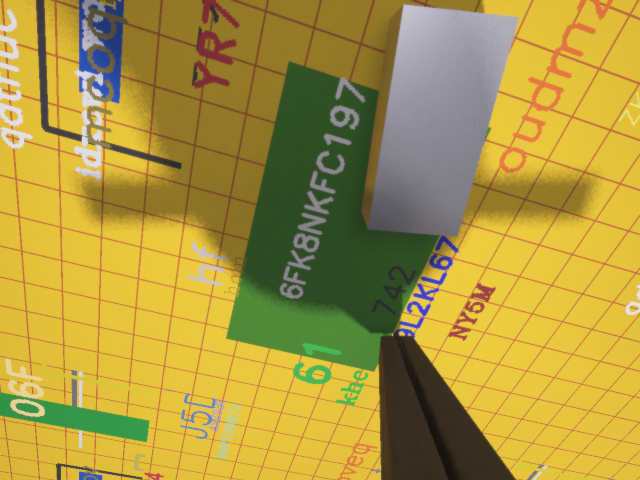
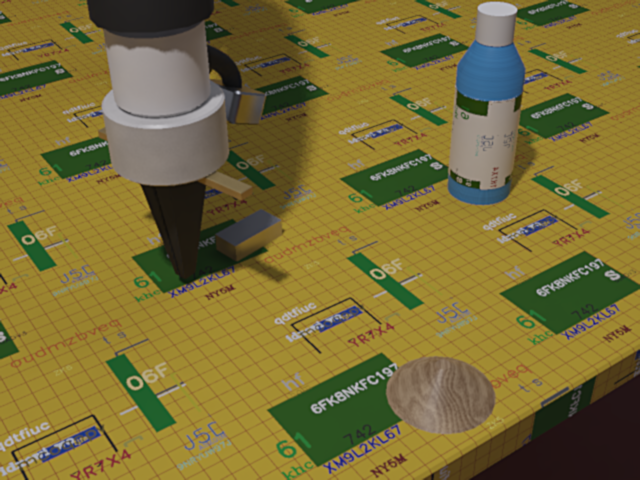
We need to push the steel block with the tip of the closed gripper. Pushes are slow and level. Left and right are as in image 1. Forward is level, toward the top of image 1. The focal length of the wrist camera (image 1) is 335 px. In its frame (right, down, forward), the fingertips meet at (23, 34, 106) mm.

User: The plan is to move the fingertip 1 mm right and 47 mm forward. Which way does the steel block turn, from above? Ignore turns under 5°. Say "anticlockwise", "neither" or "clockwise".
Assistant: neither
